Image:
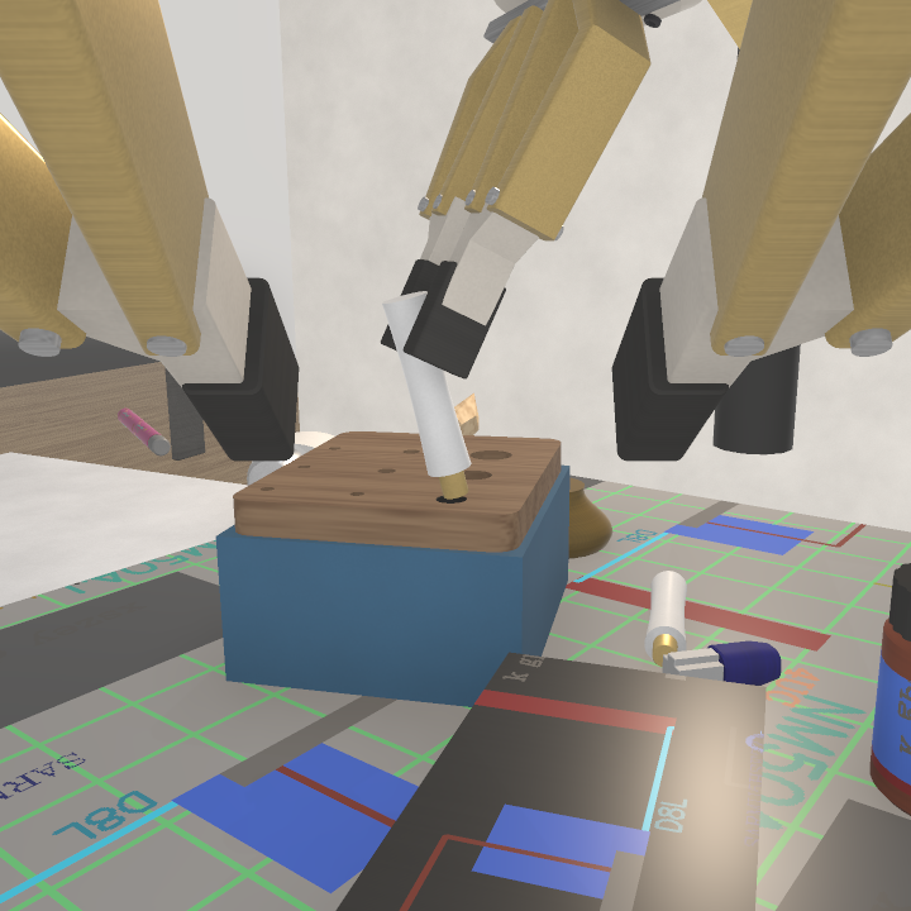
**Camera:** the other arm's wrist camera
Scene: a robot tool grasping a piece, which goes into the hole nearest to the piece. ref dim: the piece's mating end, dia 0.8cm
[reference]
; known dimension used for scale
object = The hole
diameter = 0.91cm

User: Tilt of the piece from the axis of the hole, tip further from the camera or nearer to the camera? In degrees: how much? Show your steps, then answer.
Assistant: If it were straight, the piece would be seen about 75° from end-on
It's seen about 72° from end-on
Its top leans 75 - 72 = 3° nearer to the camera, so its tip points further from the camera
Answer: Further, 3 degrees
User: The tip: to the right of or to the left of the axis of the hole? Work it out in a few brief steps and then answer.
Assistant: Tip at x=456, y=494, hole at x=451, y=499
Gap along the axis ≈ 1.1 mm
Pushed straight in, it lands at x=456, y=497
Its miss has a component of 5.0 px to the right
Scale that way ≈ 3.26 px/mm
Offset = 5.0 / 3.26 = 1.5 mm
Answer: Right
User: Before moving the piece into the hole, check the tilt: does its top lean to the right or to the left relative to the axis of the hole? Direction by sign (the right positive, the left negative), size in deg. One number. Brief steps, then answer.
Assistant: Tip at x=456, y=494
50 mm back along its center line: x=415, y=337
If it were straight, that would be at x=454, y=330
The difference has a component of 39.4 px to the left
At about 3.4 px/mm, that's 39.4 / 3.4 = 11.6 mm
Its top leans asin(11.6 / 50) = 13° that way, so its tip points to the right
Answer: -13
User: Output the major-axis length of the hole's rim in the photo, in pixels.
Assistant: 30 px
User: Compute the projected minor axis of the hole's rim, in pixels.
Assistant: 8 px
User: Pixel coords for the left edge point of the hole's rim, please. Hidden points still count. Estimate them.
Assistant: x=436, y=499
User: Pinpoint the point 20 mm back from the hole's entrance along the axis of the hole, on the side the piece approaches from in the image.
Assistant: x=450, y=435
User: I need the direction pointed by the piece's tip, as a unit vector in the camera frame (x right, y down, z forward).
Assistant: [0.24, 0.93, 0.27]
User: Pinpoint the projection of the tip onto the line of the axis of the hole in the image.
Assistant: x=451, y=495
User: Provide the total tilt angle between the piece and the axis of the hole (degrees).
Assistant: 14 degrees
